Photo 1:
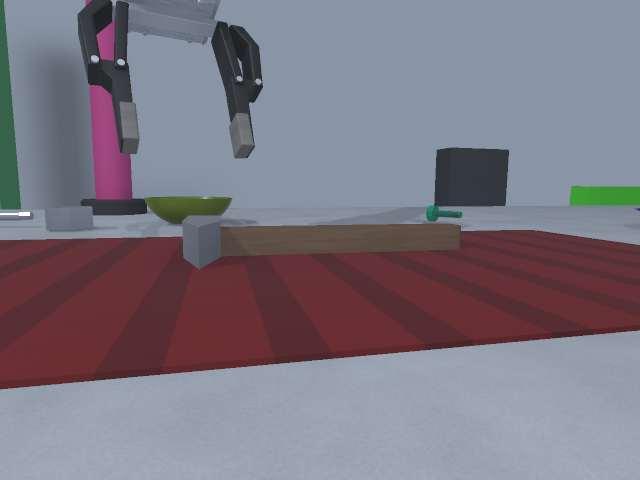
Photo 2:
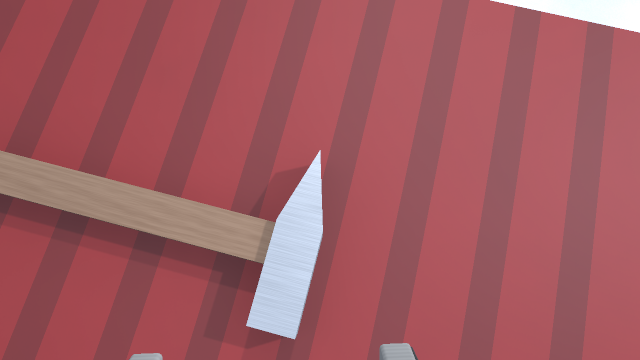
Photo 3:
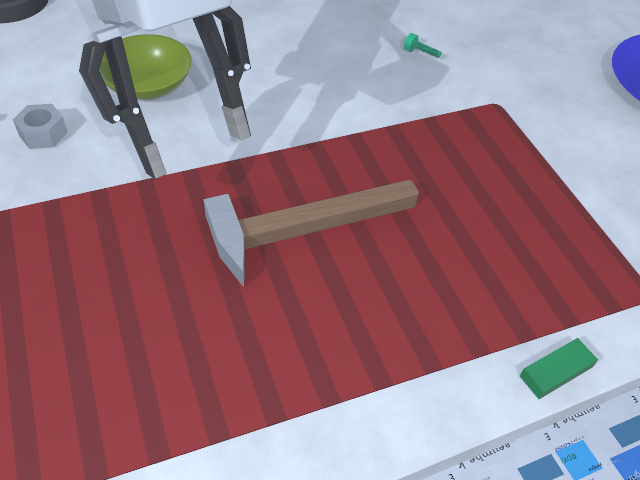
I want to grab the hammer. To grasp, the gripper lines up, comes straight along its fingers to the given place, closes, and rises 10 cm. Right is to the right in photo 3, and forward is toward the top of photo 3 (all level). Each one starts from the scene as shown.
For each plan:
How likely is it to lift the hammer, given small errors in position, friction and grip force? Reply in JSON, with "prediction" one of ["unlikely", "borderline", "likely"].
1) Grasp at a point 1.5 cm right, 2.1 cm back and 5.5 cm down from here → {"prediction": "likely"}
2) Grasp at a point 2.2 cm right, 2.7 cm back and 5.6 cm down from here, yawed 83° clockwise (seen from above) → {"prediction": "likely"}
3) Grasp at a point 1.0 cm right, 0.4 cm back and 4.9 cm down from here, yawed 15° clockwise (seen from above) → {"prediction": "likely"}
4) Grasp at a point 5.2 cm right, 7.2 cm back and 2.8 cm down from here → {"prediction": "unlikely"}
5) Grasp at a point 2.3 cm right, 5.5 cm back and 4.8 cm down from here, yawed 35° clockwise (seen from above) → {"prediction": "likely"}
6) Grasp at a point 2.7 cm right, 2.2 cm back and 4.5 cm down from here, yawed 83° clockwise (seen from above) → {"prediction": "unlikely"}
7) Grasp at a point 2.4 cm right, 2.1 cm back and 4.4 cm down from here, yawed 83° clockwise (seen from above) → {"prediction": "unlikely"}
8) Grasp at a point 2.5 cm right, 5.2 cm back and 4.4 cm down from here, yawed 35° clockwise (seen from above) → {"prediction": "borderline"}
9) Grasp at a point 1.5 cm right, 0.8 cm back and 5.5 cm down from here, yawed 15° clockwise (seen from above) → {"prediction": "likely"}
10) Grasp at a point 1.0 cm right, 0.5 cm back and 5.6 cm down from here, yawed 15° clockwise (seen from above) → {"prediction": "likely"}
